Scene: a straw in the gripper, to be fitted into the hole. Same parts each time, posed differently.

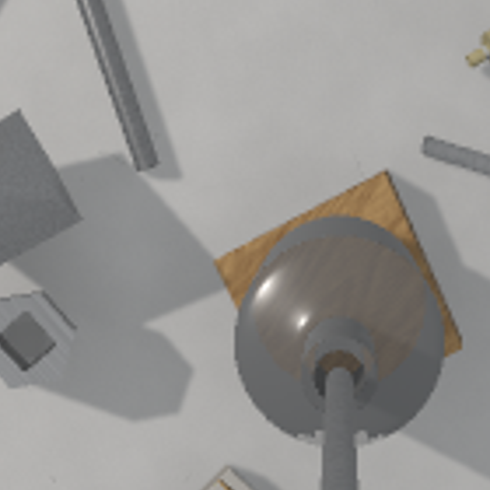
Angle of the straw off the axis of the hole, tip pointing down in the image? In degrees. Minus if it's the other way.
0
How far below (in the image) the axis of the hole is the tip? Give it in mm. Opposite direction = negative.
0.0
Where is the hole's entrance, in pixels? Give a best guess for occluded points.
[339, 376]

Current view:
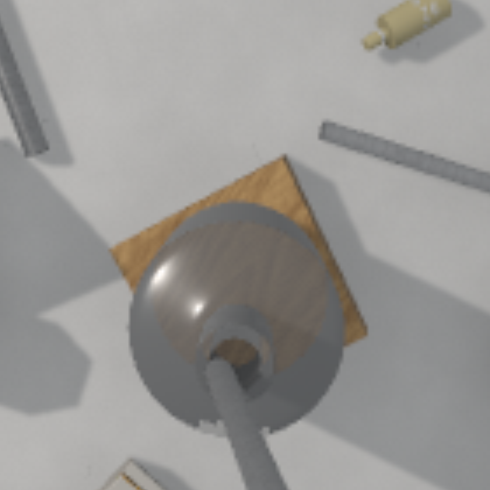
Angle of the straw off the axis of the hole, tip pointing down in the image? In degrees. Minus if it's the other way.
-1
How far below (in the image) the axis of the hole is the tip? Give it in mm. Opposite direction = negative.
1.0
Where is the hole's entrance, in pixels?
[235, 365]

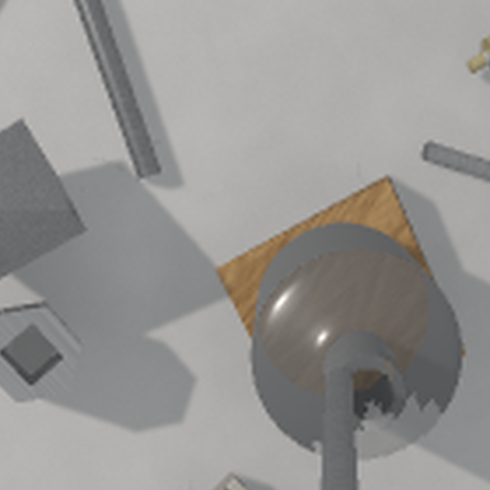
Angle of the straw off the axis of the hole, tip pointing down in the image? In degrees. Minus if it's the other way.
1
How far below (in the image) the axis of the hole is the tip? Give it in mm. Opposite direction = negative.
-3.7
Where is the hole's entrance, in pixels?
[368, 394]

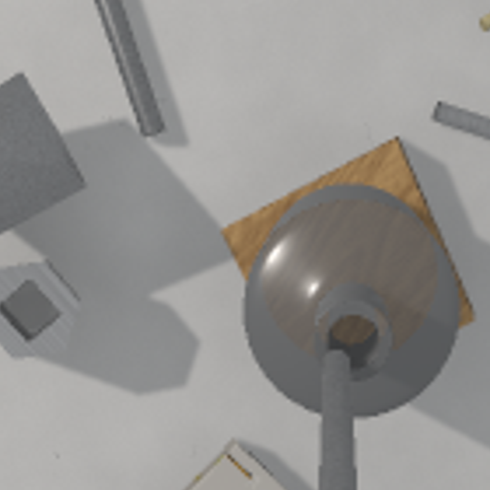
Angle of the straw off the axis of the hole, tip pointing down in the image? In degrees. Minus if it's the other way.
-1
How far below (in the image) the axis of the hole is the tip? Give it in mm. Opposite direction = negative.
4.6
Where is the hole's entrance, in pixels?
[353, 342]

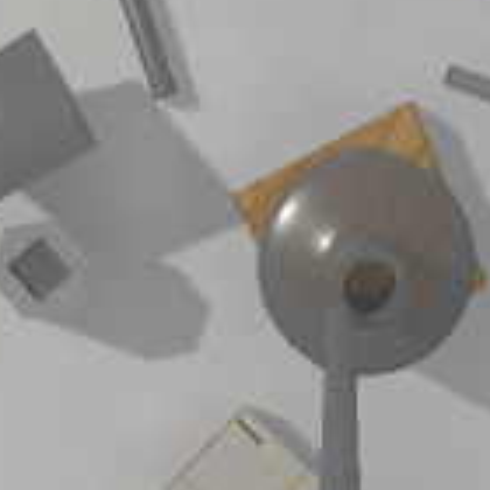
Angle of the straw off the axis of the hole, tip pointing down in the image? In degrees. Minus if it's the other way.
-6
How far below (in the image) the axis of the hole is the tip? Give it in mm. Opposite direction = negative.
6.1
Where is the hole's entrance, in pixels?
[370, 287]

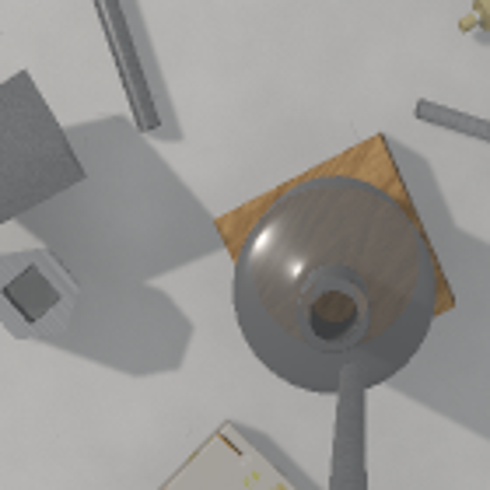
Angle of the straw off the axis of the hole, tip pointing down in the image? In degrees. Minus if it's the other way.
-1
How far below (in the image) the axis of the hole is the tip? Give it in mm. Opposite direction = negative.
10.1
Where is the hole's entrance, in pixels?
[333, 316]
